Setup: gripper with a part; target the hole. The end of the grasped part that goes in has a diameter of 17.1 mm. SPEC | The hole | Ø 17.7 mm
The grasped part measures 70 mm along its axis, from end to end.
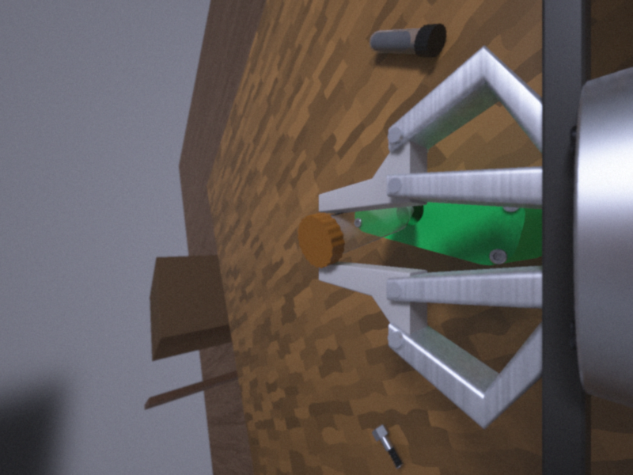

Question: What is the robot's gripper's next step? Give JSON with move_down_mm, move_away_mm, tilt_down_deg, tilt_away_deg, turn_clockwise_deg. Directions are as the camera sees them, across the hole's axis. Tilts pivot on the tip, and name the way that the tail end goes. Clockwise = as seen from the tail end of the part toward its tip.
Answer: {"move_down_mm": 0.3, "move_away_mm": 1.8, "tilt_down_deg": -14, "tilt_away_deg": 4, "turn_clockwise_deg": 0}
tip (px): [410, 209]
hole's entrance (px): [409, 210]
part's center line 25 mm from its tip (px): [383, 218]
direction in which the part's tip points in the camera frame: [0.76, -0.25, 0.60]
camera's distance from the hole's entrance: 15.6 cm
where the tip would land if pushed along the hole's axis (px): [412, 209]
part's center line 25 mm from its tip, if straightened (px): [380, 206]
